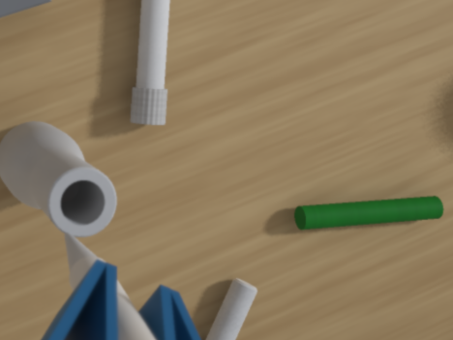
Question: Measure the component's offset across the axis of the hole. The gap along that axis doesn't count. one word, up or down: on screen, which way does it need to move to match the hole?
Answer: up
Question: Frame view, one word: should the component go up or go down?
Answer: up
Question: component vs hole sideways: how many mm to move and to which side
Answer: 4.2 mm, right
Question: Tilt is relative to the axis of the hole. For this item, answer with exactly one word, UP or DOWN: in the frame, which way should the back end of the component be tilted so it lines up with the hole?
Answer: UP
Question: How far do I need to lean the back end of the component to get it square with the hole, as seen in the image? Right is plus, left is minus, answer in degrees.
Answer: 3°
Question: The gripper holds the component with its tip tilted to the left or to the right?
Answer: The tip is tilted to the right.
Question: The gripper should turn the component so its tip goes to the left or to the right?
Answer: So the tip goes to the left.
